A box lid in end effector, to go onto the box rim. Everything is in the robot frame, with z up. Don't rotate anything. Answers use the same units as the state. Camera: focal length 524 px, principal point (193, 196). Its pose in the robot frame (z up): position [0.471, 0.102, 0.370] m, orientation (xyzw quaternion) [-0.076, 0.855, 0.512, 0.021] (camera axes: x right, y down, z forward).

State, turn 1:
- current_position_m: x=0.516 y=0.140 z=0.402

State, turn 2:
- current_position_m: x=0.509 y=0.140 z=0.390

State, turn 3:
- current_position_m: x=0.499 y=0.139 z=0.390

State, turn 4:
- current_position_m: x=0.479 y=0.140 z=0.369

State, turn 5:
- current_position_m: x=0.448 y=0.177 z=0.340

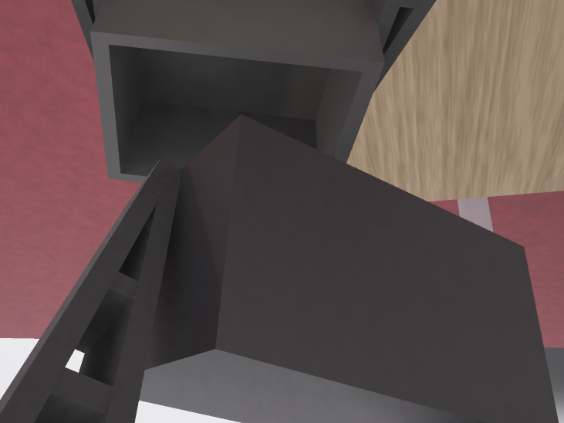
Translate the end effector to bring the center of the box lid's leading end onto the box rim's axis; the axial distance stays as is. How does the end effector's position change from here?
x=0.015 y=-0.001 z=-0.001
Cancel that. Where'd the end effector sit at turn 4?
x=0.479 y=0.140 z=0.369
